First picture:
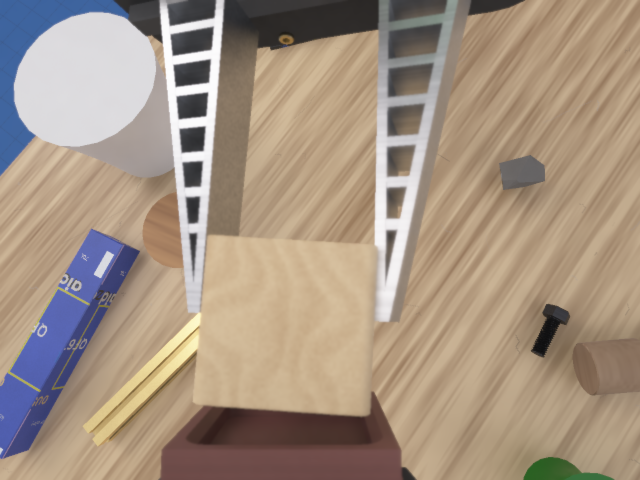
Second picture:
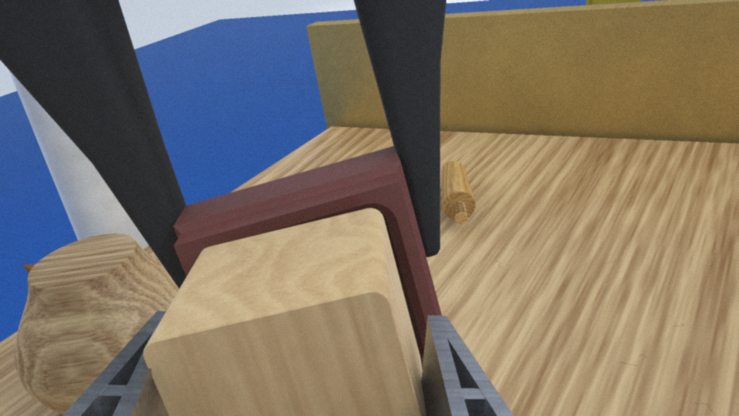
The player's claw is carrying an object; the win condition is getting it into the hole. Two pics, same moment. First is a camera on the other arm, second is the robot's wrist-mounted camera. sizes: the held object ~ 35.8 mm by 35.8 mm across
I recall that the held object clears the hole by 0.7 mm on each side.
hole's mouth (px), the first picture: [290, 414]
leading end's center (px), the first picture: [288, 389]
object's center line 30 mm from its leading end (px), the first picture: [297, 262]
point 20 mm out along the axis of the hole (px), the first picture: [290, 331]
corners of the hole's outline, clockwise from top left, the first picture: [229, 395], [359, 395], [374, 441], [191, 441]
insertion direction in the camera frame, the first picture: [0.00, 0.99, -0.11]
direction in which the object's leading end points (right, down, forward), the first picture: [-0.06, 0.99, -0.11]
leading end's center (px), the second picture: [313, 310]
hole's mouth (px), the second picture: [320, 314]
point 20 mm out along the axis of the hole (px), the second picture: [320, 367]
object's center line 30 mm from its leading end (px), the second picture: [299, 405]
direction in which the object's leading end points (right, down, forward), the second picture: [-0.01, -0.33, 0.94]
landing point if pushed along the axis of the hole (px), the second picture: [313, 294]
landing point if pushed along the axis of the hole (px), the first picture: [288, 420]

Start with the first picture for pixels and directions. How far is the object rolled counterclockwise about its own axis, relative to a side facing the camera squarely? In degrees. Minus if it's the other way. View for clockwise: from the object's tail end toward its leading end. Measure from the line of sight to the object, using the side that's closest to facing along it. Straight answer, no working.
-5

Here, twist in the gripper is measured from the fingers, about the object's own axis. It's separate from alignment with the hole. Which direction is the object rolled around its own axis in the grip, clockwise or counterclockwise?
counterclockwise

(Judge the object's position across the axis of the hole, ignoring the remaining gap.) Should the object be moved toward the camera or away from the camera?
away from the camera

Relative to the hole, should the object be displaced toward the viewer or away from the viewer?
Away from the viewer

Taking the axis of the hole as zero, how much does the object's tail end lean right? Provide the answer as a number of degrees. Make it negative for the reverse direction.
+4

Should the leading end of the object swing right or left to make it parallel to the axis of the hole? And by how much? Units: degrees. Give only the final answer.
right, 4 degrees

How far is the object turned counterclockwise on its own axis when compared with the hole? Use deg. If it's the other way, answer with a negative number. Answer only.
-1
